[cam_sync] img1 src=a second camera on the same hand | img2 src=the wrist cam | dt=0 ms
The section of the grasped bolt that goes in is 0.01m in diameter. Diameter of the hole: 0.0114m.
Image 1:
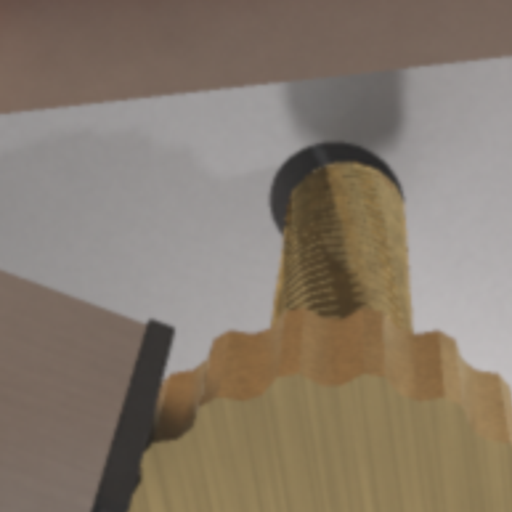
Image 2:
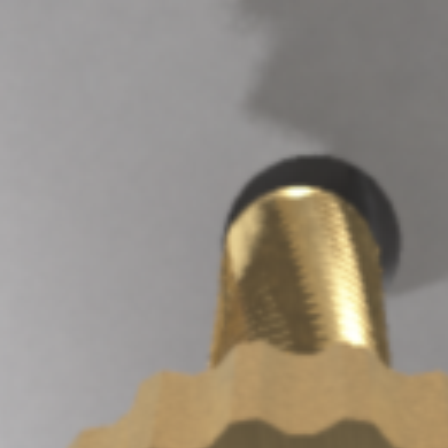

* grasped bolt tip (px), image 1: (345, 218)
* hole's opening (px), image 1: (336, 204)
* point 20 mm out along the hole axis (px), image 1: (312, 329)
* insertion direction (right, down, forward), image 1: [0.07, -0.59, 0.81]
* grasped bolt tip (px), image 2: (299, 263)
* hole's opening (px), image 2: (312, 245)
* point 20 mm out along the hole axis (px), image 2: (342, 299)
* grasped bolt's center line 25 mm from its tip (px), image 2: (300, 410)
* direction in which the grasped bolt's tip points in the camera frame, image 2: [-0.01, -0.46, 0.89]
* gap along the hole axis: 3.5 mm
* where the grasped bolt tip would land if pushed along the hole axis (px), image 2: (295, 254)
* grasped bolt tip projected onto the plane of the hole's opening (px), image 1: (349, 198)
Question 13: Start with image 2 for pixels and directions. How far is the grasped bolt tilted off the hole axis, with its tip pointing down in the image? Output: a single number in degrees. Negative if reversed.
-9
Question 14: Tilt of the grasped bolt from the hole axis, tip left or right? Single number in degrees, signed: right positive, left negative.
4
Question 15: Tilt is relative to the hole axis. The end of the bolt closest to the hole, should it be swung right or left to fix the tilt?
It should be swung left.
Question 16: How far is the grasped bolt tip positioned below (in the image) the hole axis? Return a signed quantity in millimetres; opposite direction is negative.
0.6
